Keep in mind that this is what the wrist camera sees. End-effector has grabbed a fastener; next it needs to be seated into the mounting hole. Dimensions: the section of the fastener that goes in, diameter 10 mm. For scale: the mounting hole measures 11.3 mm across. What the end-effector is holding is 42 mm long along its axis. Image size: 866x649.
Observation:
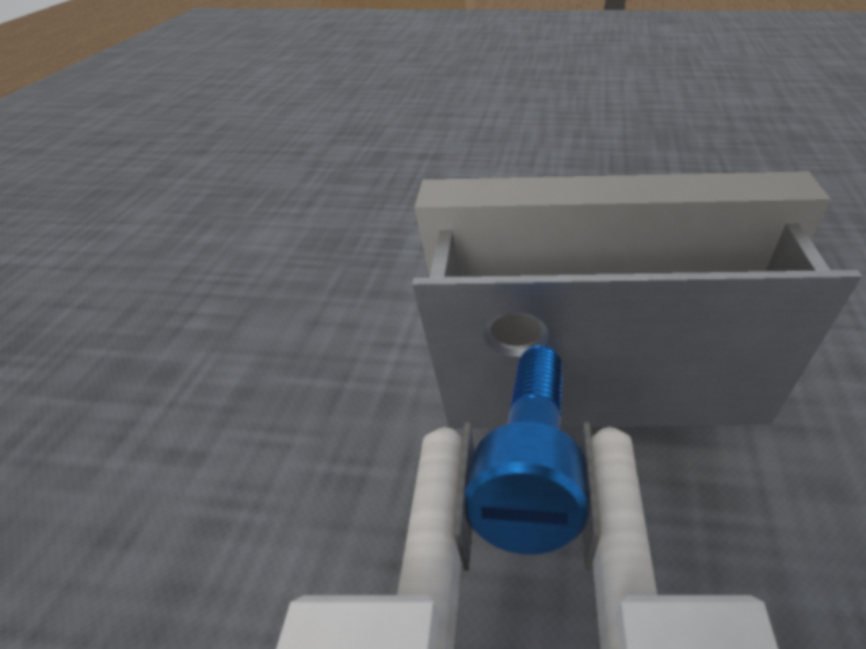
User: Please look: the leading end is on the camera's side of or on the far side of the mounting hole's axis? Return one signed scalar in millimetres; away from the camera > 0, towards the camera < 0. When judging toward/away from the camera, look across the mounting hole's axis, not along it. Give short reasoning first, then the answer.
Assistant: Leading end at (540, 363), mounting hole at (515, 335)
Gap along the axis ≈ 1.7 mm
Pushed straight in, it lands at (540, 357)
Its miss has a component of 22.1 px away from the camera
Scale that way ≈ 2.94 px/mm
Offset = 22.1 / 2.94 = 7.5 mm
=> 7.5

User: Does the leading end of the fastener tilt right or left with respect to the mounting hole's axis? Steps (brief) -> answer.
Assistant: Leading end at (540, 363)
30 mm back along its center line: (530, 457)
If it were straight, that would be at (543, 492)
The difference has a component of 13.4 px left
At about 5.67 px/mm, that's 13.4 / 5.67 = 2.4 mm
Its tail end leans asin(2.4 / 30) = 5° that way, so its leading end points right
=> right

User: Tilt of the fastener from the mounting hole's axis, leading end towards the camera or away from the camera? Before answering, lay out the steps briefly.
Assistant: If it were straight, the fastener would be seen about 51° from end-on
It's seen about 32° from end-on
Its tail end leans 51 - 32 = 19° towards the camera, so its leading end points away from the camera
=> away

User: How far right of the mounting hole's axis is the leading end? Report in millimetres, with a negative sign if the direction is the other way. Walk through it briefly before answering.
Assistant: Leading end at (540, 363), mounting hole at (515, 335)
Gap along the axis ≈ 1.7 mm
Pushed straight in, it lands at (540, 357)
Its miss has a component of 24.2 px right
Scale that way ≈ 4.5 px/mm
Offset = 24.2 / 4.5 = 5.4 mm
=> 5.4

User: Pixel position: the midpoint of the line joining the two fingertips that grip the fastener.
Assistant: (527, 445)

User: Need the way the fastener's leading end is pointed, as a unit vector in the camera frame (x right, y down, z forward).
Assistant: [0.08, -0.44, 0.89]

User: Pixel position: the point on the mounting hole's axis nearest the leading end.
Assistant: (515, 341)
